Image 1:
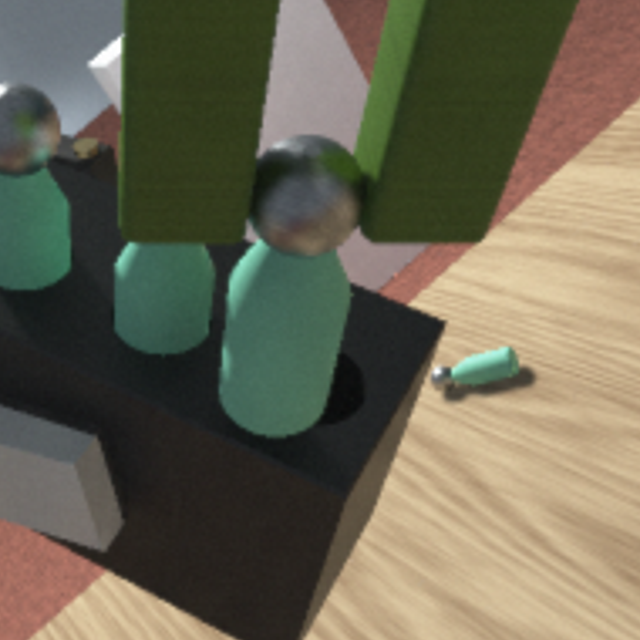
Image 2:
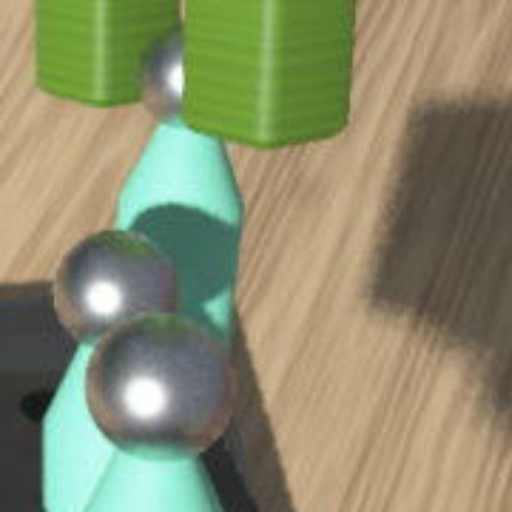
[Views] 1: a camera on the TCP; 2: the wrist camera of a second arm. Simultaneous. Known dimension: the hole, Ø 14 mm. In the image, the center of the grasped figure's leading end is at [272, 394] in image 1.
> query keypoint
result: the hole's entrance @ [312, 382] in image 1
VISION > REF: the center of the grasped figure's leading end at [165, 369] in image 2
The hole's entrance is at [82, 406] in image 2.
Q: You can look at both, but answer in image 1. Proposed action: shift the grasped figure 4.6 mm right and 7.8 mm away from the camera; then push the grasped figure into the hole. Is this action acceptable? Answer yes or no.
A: No. Swing the grasped figure's back end 3.2° away from the camera, pivoting on its leading end. Then make that move, and push it straight in.
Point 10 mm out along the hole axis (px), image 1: [326, 331]
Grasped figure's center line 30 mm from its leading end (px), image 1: [301, 217]
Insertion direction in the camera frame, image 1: [0.00, 0.59, 0.81]
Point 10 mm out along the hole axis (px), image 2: [83, 323]
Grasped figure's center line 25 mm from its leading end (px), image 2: [186, 148]
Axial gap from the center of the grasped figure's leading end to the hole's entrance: 5.4 mm
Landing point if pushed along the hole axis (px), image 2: [163, 414]
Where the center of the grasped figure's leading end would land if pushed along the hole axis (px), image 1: [266, 420]
